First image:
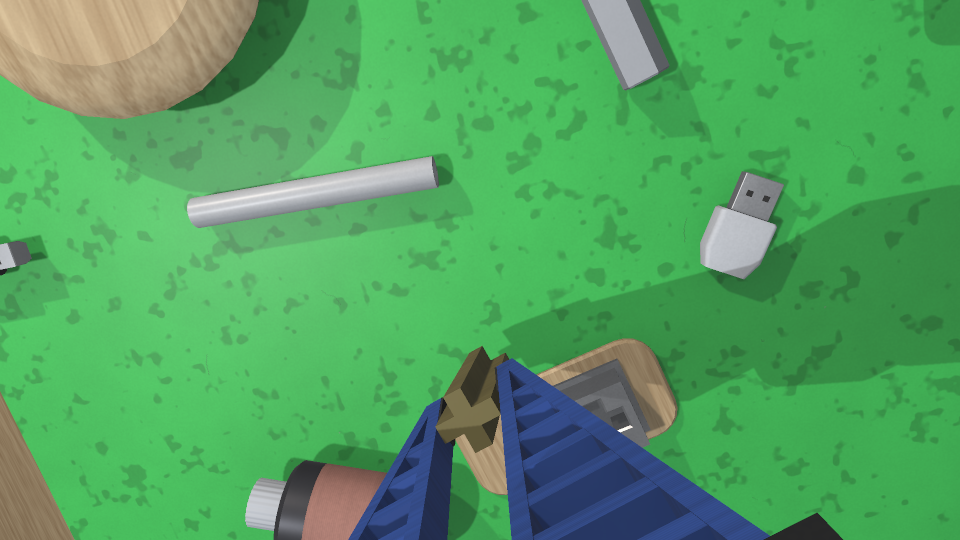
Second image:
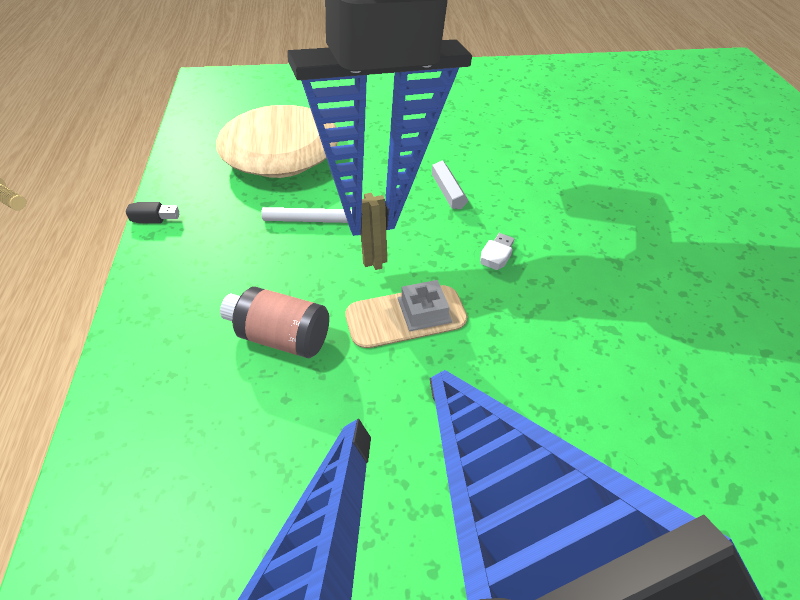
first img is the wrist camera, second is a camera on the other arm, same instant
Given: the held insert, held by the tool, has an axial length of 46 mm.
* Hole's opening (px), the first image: (600, 427)
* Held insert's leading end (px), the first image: (488, 370)
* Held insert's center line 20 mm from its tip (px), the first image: (480, 388)
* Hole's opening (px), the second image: (425, 296)
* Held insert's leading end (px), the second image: (375, 262)
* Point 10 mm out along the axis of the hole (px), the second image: (426, 285)
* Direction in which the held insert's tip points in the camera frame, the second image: [0.02, 0.76, 0.65]
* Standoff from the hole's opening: 3 mm
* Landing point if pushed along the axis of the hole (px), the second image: (375, 265)
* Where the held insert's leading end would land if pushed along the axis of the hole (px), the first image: (488, 366)
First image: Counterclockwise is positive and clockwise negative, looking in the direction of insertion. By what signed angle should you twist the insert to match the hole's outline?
-4°
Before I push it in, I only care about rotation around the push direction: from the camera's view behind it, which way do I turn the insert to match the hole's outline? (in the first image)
Clockwise
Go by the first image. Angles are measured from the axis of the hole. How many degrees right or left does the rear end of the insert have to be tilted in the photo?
2° right.
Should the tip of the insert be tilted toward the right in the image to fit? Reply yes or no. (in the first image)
no
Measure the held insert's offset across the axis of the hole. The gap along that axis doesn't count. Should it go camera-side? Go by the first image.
No.
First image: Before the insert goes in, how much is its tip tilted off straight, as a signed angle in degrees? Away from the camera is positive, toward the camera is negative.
+8°
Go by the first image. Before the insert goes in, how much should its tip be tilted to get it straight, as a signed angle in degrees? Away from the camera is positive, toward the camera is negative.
-8°
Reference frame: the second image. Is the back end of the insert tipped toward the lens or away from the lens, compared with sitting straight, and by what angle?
Away from the lens, 8°
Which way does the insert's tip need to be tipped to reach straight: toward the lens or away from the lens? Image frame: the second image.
Away from the lens, by 8°.
